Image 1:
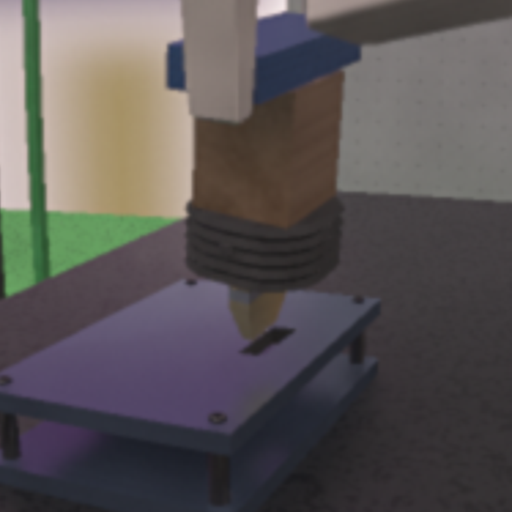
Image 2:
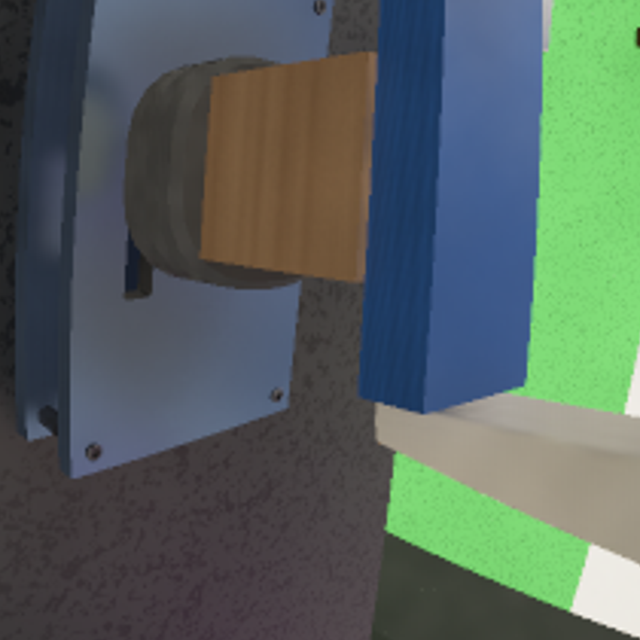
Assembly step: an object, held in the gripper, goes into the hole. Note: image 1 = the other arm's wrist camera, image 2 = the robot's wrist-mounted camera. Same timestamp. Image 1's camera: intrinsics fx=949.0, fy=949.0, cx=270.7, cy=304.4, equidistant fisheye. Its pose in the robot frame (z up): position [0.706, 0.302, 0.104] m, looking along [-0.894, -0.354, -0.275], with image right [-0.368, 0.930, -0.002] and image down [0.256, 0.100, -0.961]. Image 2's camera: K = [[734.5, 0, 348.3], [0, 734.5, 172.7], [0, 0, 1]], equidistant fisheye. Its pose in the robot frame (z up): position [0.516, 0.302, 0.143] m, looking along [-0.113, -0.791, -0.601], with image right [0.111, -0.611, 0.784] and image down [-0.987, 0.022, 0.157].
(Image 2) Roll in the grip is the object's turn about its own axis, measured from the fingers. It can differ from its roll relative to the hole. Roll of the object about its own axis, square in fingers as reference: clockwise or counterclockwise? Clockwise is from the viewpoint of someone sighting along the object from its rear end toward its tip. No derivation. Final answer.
Clockwise
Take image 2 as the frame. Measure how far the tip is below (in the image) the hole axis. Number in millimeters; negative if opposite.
-13.2
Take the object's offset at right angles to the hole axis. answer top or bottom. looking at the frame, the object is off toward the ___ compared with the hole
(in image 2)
top
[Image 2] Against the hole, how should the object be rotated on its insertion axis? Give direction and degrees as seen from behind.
Anticlockwise 5°
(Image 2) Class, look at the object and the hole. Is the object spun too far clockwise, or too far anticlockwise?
clockwise
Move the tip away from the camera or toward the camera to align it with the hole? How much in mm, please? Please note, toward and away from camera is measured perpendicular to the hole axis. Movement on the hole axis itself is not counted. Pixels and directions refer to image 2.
Away, 7.9 mm
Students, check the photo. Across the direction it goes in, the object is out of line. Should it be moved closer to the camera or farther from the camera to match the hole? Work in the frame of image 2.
Farther
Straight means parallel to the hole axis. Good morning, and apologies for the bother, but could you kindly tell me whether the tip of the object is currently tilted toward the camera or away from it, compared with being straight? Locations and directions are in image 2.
Away
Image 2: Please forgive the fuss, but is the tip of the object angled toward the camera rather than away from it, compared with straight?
No
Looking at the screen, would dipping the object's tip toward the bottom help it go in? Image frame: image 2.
No
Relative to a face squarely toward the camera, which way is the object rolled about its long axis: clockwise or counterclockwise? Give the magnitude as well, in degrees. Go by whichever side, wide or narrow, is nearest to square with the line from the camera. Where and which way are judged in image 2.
Clockwise, 5 degrees
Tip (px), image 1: [260, 329]
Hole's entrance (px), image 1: [268, 340]
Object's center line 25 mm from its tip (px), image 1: [264, 237]
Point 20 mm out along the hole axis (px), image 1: [268, 268]
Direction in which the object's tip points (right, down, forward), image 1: [-0.04, 0.89, 0.45]
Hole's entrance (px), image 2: [141, 239]
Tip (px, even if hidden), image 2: [155, 174]
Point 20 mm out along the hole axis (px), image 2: [204, 263]
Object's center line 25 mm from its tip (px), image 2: [234, 174]
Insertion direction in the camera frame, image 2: [-0.78, -0.16, 0.60]
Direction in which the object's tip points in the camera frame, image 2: [-0.72, 0.00, 0.70]
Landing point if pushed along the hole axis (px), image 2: [131, 167]
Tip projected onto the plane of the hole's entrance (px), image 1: [260, 359]
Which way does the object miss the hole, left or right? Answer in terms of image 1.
left
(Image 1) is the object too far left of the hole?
yes
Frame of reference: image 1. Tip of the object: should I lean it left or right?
Right.
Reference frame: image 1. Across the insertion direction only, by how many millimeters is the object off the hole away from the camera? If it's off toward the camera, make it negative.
-15.2 mm
